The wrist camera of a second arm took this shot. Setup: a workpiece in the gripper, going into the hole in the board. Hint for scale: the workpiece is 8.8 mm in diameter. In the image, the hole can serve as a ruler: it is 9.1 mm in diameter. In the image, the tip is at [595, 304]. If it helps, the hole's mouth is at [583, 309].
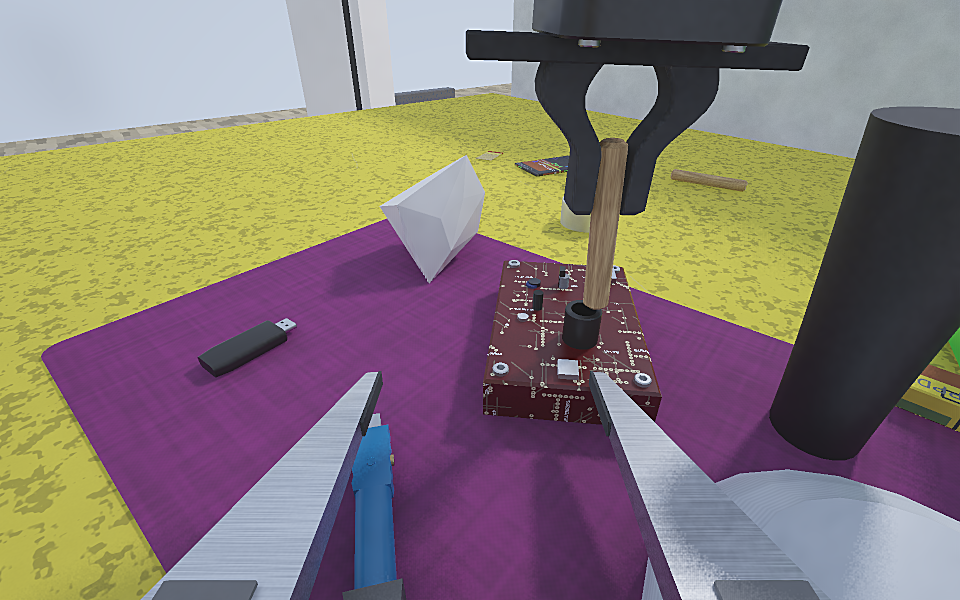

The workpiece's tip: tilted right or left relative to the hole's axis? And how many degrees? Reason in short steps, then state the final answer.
Tip at [595, 304]
50 mm back along its center line: [610, 165]
If it were straight, that would be at [616, 165]
The difference has a component of 6.2 px left
At about 3.43 px/mm, that's 6.2 / 3.43 = 1.8 mm
Its top leans asin(1.8 / 50) = 2° that way, so its tip points right
=> 2° right
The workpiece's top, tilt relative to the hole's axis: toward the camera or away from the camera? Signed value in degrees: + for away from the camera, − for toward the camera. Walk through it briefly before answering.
Tip at [595, 304]
50 mm back along its center line: [610, 165]
If it were straight, that would be at [616, 165]
The difference has a component of 0.6 px toward the camera
At about 0.93 px/mm, that's 0.6 / 0.93 = 0.6 mm
Its top leans asin(0.6 / 50) = 1° that way, so its tip points away from the camera
=> -1
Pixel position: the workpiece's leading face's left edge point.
[586, 303]
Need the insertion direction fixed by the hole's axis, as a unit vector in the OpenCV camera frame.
[0.00, 0.85, 0.53]
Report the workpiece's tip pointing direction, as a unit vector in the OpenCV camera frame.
[0.04, 0.85, 0.53]
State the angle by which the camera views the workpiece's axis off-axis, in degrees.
57
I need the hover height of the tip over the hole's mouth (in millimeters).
2.0
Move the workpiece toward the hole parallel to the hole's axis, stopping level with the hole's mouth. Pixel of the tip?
[594, 309]
